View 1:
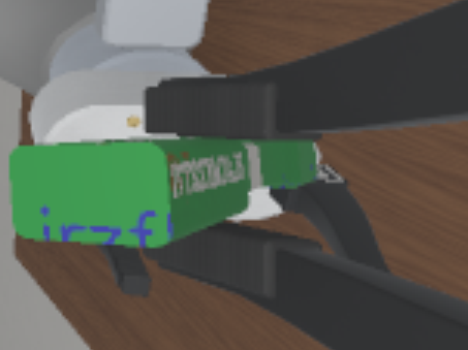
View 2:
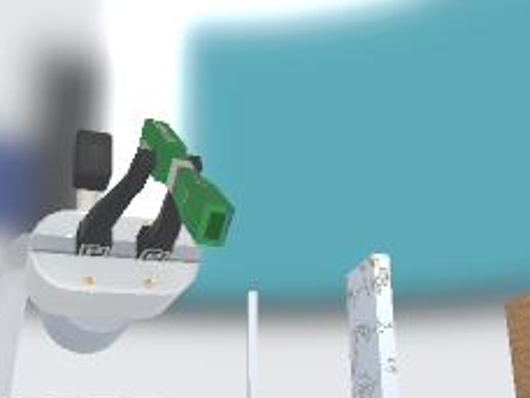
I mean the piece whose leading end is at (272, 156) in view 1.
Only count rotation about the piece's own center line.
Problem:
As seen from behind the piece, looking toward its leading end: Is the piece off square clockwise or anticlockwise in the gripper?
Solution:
anticlockwise
